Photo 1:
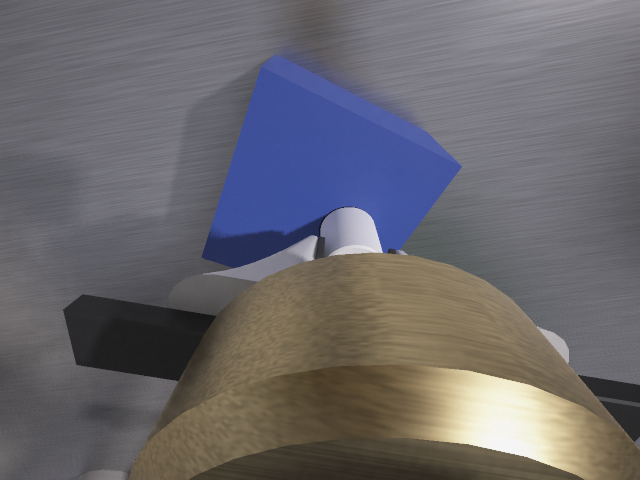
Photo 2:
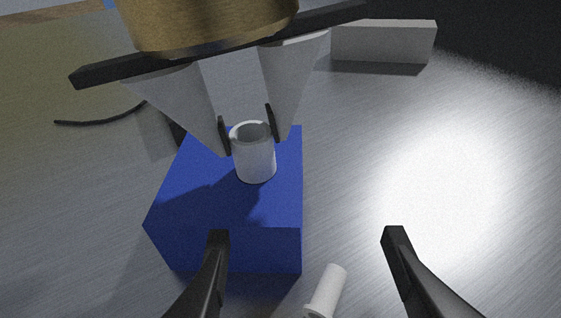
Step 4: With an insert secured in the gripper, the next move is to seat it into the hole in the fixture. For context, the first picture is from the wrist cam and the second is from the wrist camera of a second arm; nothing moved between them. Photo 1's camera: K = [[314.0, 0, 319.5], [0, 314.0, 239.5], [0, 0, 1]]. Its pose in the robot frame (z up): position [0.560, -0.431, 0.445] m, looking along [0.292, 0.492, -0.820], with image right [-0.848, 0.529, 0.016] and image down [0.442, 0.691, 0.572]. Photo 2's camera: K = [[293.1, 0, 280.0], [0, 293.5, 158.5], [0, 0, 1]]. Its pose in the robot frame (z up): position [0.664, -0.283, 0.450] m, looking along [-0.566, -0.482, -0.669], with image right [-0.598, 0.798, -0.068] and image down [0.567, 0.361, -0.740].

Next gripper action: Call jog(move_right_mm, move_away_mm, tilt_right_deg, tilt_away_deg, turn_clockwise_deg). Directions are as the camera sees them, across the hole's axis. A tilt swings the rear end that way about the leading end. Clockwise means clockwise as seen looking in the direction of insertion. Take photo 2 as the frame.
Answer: jog(-0.3, -0.2, 0, 0, 0)

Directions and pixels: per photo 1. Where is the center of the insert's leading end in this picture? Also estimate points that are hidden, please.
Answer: (347, 231)

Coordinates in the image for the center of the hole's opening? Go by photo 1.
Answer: (346, 231)

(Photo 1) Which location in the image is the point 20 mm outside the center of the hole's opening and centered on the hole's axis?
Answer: (351, 263)

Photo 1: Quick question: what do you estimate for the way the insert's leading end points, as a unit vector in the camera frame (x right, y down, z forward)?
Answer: [-0.01, -0.57, 0.82]

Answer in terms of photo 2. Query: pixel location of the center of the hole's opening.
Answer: (256, 169)

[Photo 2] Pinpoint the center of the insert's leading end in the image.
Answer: (256, 169)

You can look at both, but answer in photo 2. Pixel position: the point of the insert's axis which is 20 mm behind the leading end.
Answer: (251, 140)

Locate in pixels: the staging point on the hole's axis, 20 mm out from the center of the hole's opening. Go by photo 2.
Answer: (251, 140)

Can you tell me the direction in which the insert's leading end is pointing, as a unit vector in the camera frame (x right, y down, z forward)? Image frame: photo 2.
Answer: [0.07, 0.74, 0.67]

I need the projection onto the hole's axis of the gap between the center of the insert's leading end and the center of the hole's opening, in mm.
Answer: 0.2 mm

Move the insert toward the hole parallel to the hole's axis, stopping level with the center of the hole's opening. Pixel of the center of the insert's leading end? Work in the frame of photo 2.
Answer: (256, 169)

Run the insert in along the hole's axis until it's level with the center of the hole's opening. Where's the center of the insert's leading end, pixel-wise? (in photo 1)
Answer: (347, 231)
